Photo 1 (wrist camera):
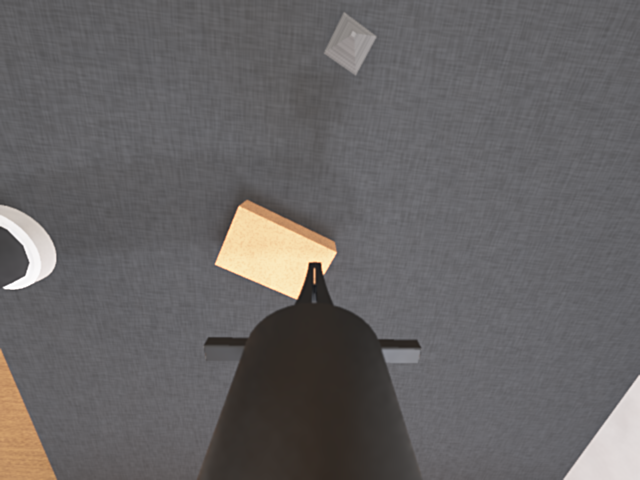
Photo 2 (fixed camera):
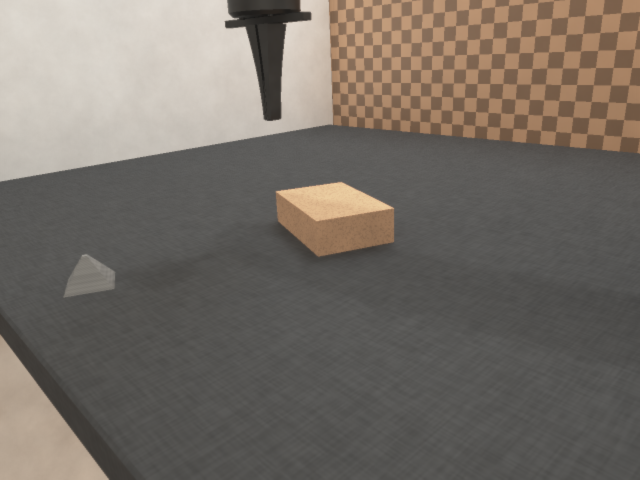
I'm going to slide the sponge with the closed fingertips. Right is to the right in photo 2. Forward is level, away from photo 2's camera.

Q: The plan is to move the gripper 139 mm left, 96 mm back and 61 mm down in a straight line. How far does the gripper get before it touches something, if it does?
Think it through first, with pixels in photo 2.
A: Path of the gripper's tip: (272, 120) to (72, 233)
Height above the table: 97 mm to 36 mm
Nothing is in the way.
Answer: All the way
